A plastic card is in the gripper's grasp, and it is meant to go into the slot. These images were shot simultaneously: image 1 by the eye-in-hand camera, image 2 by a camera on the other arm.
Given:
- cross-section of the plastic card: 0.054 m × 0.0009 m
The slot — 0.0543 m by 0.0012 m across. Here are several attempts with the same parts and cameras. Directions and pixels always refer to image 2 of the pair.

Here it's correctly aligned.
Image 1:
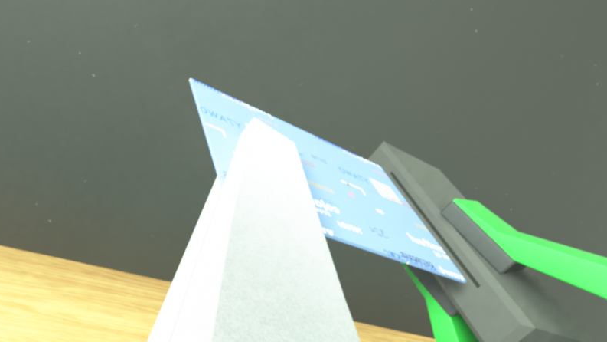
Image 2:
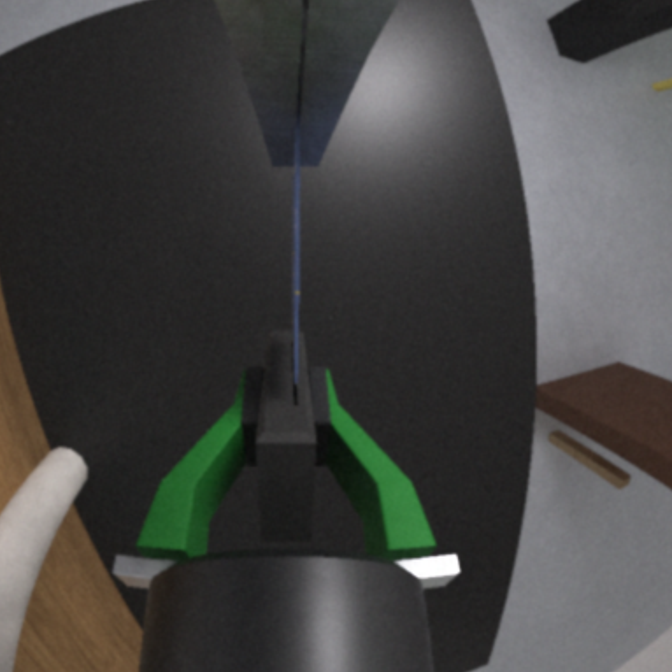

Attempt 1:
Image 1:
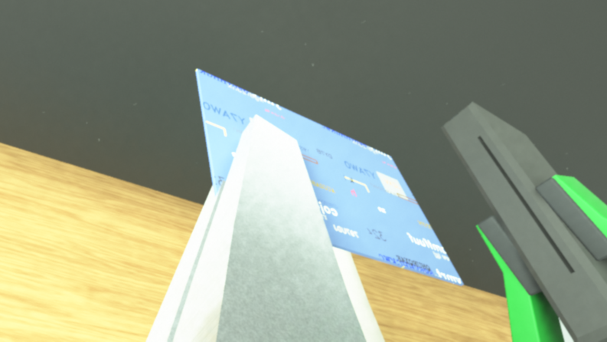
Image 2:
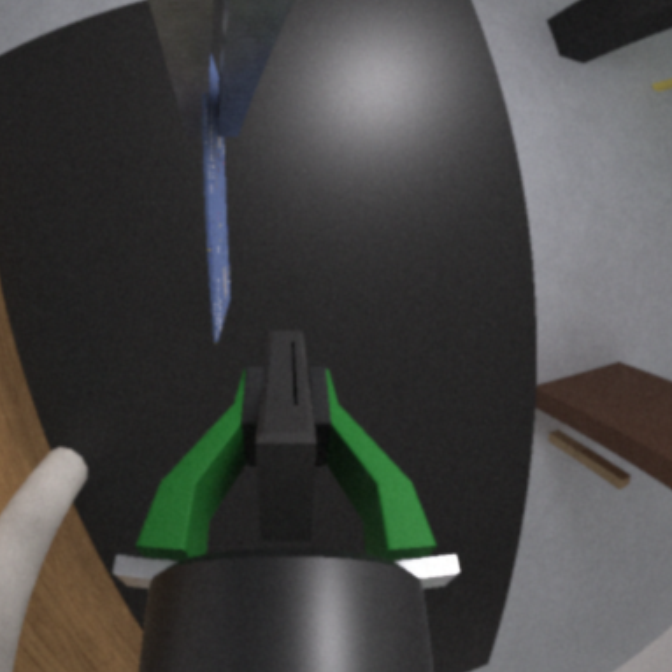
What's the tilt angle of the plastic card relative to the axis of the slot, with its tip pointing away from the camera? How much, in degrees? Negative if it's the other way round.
0
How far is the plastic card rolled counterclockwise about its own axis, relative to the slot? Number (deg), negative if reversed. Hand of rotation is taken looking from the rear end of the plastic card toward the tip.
+4
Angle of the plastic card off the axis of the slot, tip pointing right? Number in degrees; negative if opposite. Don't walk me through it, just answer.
+1
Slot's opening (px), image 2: [294, 367]
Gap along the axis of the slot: 17.7 mm

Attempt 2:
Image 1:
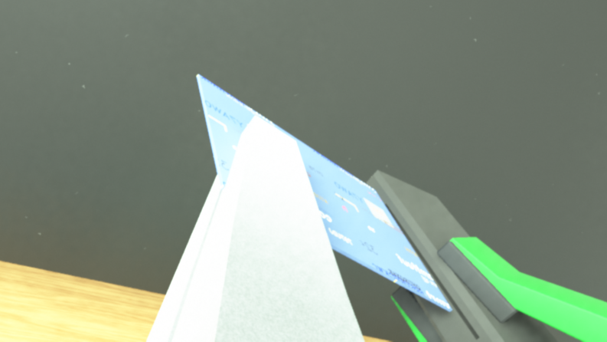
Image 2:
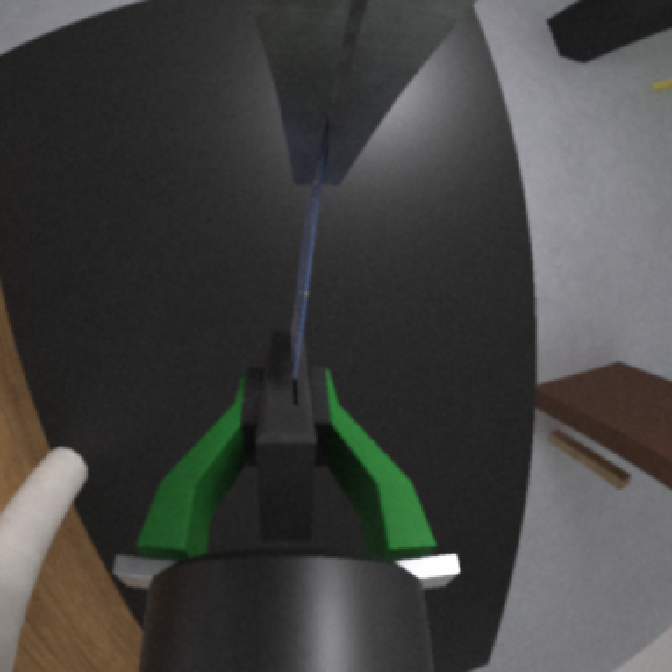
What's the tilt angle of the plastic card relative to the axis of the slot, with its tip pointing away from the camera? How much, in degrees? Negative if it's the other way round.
-5
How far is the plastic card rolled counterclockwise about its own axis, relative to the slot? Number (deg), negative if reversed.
0
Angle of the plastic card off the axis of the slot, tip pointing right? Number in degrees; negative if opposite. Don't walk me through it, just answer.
-6
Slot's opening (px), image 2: [294, 367]
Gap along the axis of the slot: 2.2 mm

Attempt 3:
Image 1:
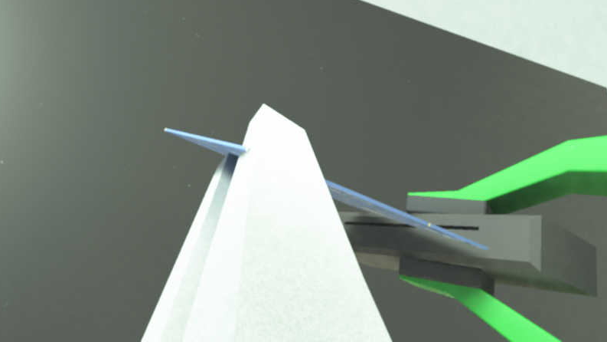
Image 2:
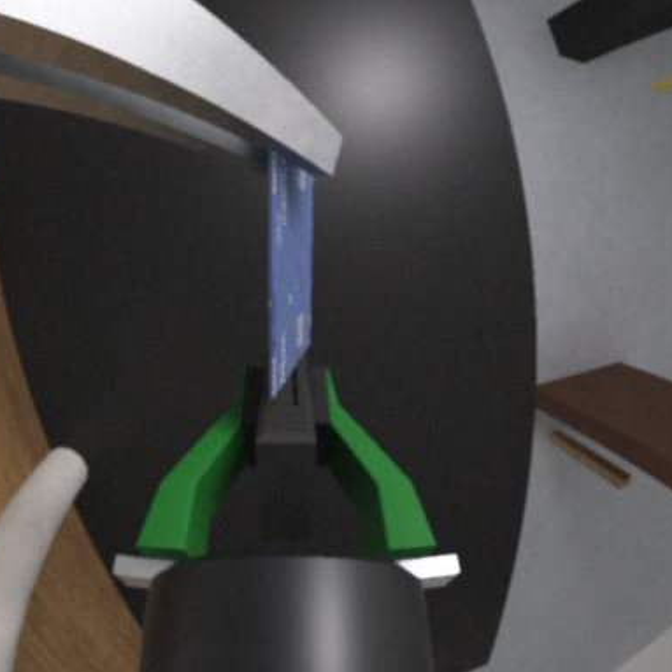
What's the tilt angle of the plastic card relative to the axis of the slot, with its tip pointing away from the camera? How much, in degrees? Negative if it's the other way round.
-4
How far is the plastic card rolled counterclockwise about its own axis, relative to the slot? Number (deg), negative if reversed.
-14
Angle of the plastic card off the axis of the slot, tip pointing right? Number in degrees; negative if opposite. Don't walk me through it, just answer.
0
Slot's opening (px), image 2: [294, 367]
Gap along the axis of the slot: 2.8 mm

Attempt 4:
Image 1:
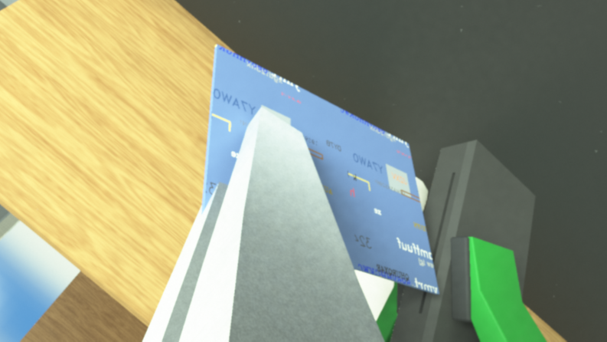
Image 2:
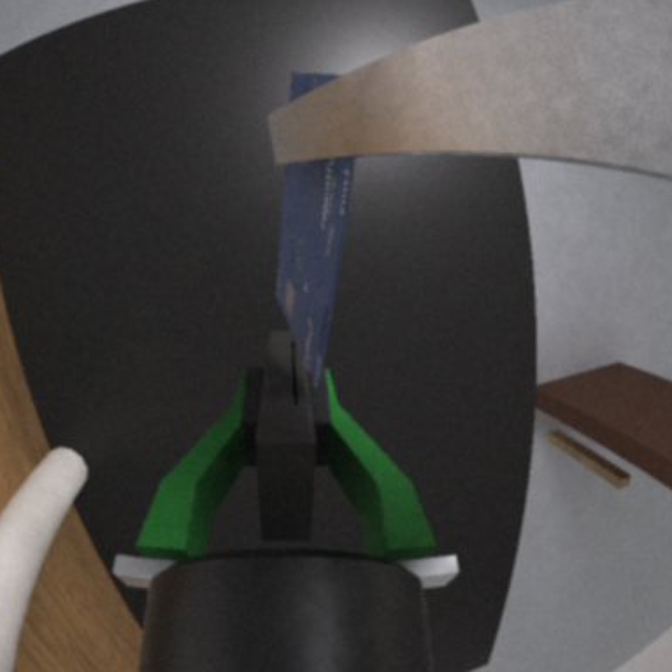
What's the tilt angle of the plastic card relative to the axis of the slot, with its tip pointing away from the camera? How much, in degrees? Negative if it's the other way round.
+18
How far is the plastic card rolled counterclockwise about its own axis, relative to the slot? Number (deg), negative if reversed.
+14
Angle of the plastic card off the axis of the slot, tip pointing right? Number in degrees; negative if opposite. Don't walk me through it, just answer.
-4
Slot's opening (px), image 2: [294, 367]
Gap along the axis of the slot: 10.3 mm

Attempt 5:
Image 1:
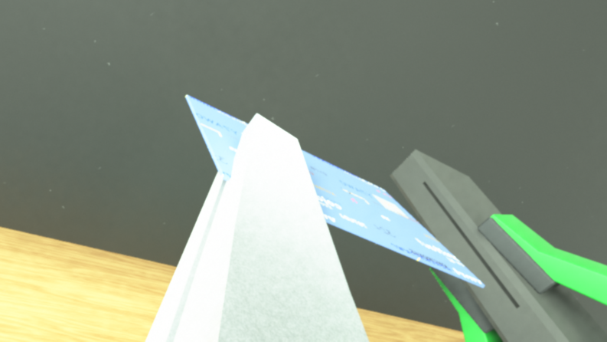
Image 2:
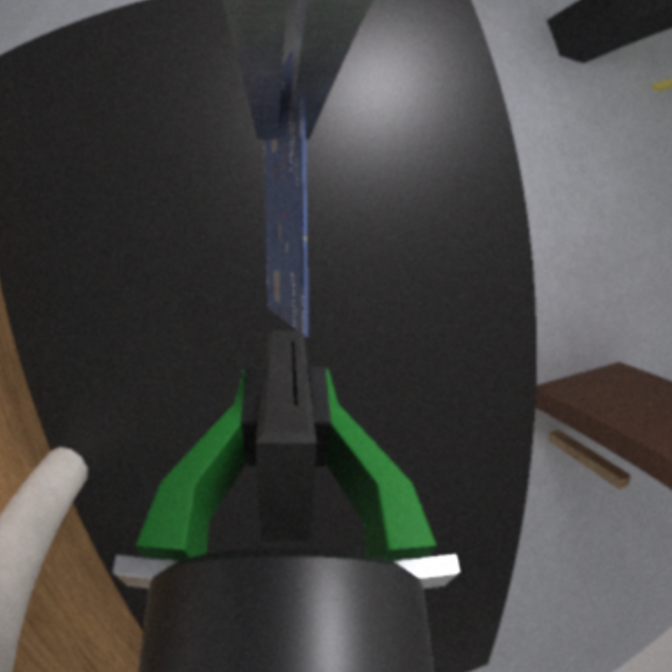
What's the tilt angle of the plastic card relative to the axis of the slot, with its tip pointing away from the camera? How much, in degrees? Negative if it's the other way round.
-6
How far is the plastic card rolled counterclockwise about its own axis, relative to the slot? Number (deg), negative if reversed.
+13
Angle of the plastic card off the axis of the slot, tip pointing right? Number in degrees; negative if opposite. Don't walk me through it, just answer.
+1
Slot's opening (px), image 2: [294, 367]
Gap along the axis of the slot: 17.4 mm
